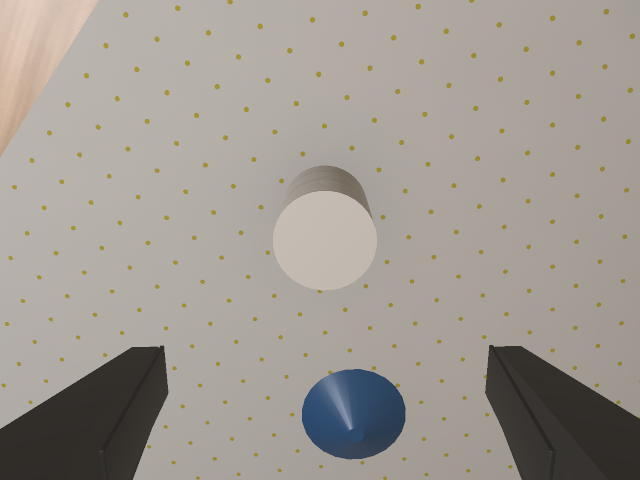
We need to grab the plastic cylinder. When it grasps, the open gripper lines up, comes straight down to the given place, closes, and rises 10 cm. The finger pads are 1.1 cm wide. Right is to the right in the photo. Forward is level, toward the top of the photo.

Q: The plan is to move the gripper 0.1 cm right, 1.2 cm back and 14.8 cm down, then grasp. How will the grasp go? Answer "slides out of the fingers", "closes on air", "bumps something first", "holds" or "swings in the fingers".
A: holds
